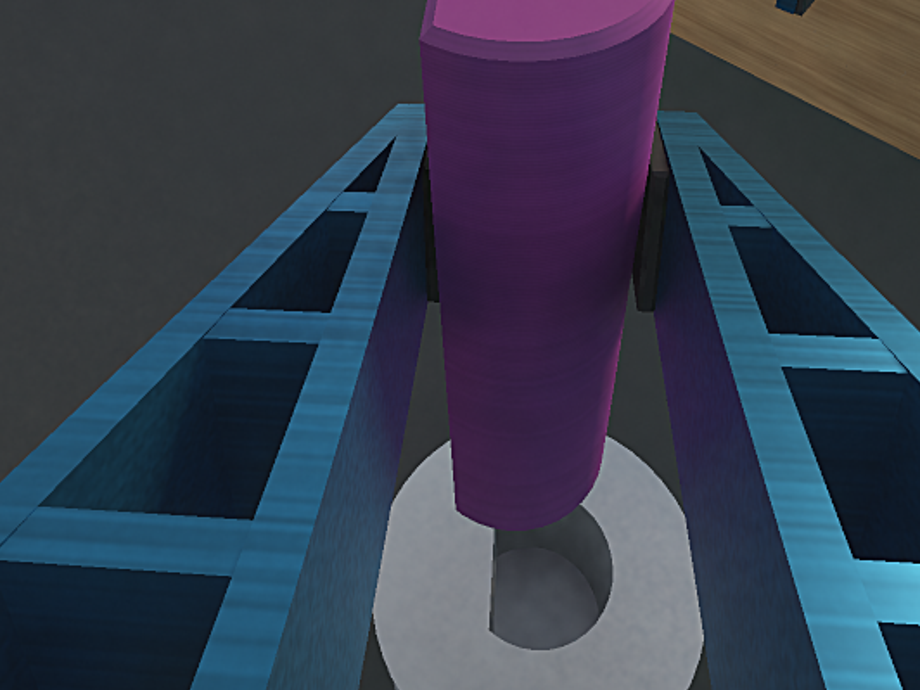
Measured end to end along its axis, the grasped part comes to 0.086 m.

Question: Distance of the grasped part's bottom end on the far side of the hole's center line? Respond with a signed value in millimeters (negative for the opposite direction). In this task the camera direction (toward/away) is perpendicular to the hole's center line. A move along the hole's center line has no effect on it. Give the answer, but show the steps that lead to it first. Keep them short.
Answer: Lower end at (512, 443), hole at (536, 563)
Gap along the axis ≈ 39.1 mm
Pushed straight in, it lands at (511, 536)
Its miss has a component of 25.5 px away from the camera
Scale that way ≈ 5.74 px/mm
Offset = 25.5 / 5.74 = 4.4 mm
=> 4.4

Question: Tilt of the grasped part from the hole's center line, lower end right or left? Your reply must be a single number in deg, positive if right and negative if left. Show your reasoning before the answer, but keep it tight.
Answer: Lower end at (512, 443)
50 mm back along its center line: (516, 226)
If it were straight, that would be at (514, 249)
The difference has a component of 0.3 px right
At about 8.79 px/mm, that's 0.3 / 8.79 = 0.0 mm
Its top leans asin(0.0 / 50) = 0° that way
=> 0
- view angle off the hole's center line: 18°
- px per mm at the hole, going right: 5.5
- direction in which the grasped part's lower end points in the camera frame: [0.02, 0.74, 0.67]
